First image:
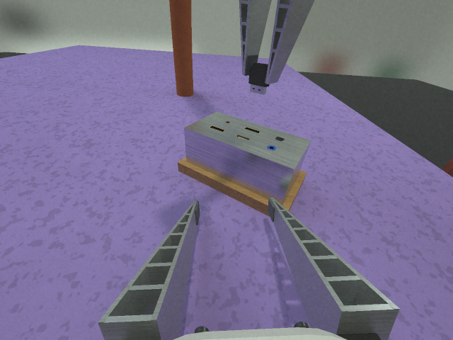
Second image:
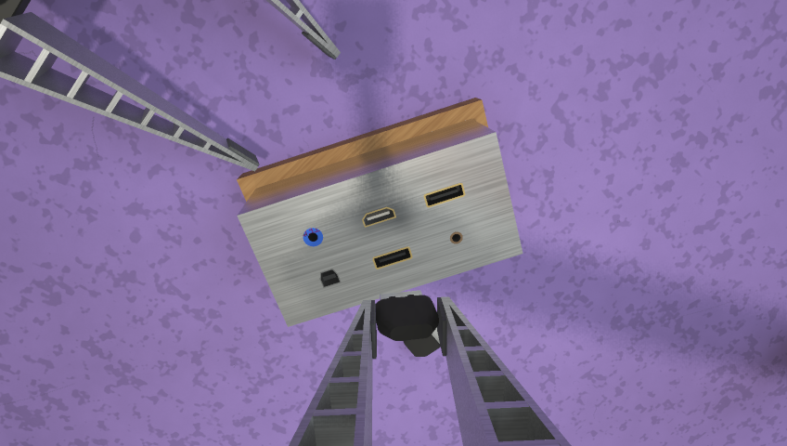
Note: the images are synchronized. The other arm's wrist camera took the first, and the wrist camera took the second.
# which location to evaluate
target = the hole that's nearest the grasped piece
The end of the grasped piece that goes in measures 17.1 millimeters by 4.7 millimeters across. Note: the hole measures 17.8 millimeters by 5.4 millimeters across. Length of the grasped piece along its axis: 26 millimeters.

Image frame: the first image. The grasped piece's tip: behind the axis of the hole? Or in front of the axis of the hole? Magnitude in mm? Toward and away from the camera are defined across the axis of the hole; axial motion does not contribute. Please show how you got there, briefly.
The first image: leading end at (257, 92), hole at (252, 130)
The second image: leading end at (400, 296), hole at (392, 258)
Let g be the gap along the axis, d the offset away from the first image's camera, and s the offset to the right in the first image
s ≈ -0.5 mm
In the first image it looks 37.4 mm out along the axis: 0.9 g + 0.43 d = 37.4
In the second image it looks 16.3 mm out along the axis: 0.42 g + 0.8 d + 0.44 s = 16.3
Solving: g = 42.3 mm, d = -1.6 mm
Answer: In front, 1.6 mm
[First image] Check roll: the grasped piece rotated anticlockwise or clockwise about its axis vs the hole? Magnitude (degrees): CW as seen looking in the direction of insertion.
Clockwise, 15 deg
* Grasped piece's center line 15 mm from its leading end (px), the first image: (259, 76)
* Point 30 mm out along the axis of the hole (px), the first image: (256, 104)
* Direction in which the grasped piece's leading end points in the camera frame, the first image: [-0.03, 0.82, 0.57]
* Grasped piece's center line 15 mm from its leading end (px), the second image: (406, 316)
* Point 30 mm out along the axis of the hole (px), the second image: (398, 286)
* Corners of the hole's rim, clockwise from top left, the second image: (373, 258), (408, 247), (411, 257), (377, 267)
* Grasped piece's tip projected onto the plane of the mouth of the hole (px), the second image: (391, 255)
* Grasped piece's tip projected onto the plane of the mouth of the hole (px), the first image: (251, 130)
